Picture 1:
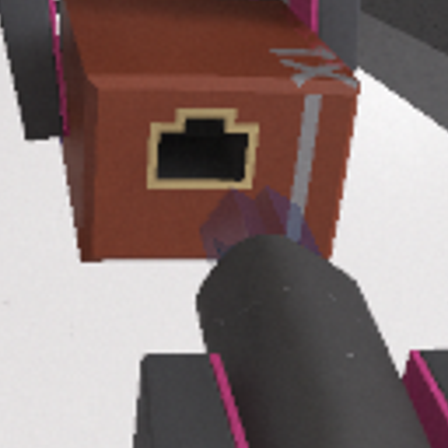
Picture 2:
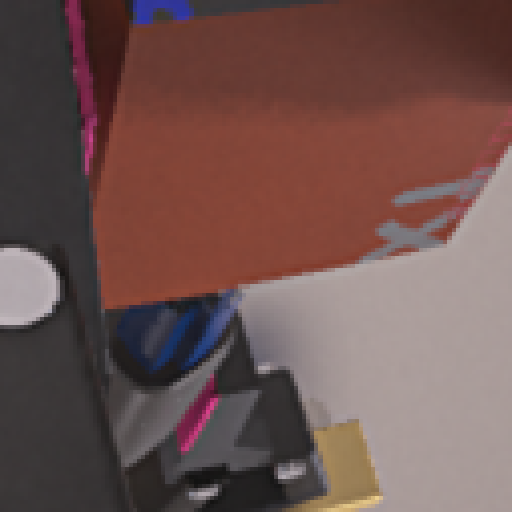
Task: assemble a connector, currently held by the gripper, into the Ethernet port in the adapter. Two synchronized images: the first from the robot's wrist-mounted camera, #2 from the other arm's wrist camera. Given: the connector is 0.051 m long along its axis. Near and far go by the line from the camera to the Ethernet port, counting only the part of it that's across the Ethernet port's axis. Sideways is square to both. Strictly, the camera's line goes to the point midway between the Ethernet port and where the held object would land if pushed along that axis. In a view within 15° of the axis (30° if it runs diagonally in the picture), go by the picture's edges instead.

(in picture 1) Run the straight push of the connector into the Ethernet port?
No. Swing the connector's tail end 3 degrees right, pivoting on its leading end. Roll it 29 degrees counterclockwise, as seen from its tail end. Shift the connector 2.0 mm left and 2.3 mm towards the camera. Then guide it straight in.
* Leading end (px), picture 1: (254, 229)
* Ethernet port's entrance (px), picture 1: (202, 156)
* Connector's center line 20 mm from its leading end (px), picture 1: (289, 329)
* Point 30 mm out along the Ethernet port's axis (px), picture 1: (256, 277)
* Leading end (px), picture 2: (196, 269)
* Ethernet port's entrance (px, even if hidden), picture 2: (206, 195)
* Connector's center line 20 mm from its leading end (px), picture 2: (158, 344)
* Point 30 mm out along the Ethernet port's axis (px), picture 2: (156, 329)
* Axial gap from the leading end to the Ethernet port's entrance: 17.8 mm
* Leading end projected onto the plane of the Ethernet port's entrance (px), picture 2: (230, 181)
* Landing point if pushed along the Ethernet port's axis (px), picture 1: (222, 164)
